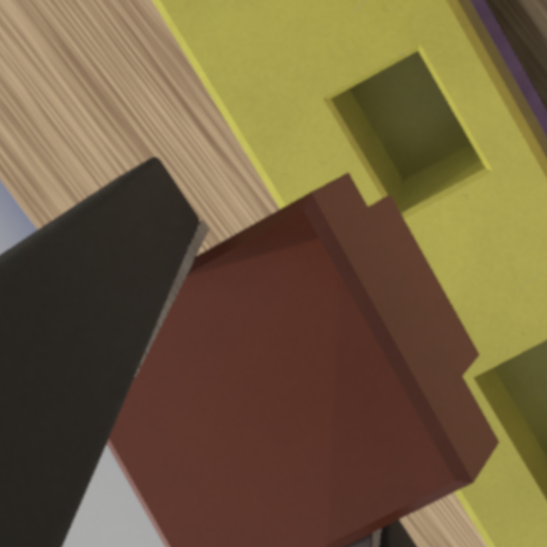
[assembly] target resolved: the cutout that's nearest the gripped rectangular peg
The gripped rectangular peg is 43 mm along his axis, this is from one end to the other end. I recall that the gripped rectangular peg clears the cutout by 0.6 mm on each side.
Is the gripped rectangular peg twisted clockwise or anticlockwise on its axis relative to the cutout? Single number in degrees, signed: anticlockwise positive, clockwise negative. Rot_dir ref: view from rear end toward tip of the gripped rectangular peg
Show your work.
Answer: Across its tip, its midline runs from (335, 223) to (424, 383)
Matched to the cutout, that would run from (337, 222) to (422, 384)
So it's rolled about 1° anticlockwise
Answer: 1

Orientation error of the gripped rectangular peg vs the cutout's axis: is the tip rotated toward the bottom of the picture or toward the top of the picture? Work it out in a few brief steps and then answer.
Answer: Tip at (380, 303)
30 mm back along its center line: (297, 374)
If it were straight, that would be at (366, 416)
The difference has a component of 38.0 px toward the top of the picture
At about 10.02 px/mm, that's 38.0 / 10.02 = 3.8 mm
Its rear end leans asin(3.8 / 30) = 7° that way, so its tip points toward the bottom of the picture
Answer: down

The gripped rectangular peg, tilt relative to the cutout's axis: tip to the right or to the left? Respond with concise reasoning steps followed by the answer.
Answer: Tip at (380, 303)
30 mm back along its center line: (297, 374)
If it were straight, that would be at (366, 416)
The difference has a component of 68.4 px to the left
At about 10.83 px/mm, that's 68.4 / 10.83 = 6.3 mm
Its rear end leans asin(6.3 / 30) = 12° that way, so its tip points to the right
Answer: right

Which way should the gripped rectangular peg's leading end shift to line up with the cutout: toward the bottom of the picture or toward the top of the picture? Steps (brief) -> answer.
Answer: Tip at (380, 303), cutout at (408, 134)
Gap along the axis ≈ 79.1 mm
Pushed straight in, it lands at (403, 125)
Its miss has a component of 9.8 px toward the top of the picture
Scale that way ≈ 6.31 px/mm
Offset = 9.8 / 6.31 = 1.6 mm
Answer: down
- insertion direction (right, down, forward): [0.00, -0.28, 0.96]
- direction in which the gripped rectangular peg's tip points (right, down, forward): [0.21, -0.15, 0.97]
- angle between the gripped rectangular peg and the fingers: 14°
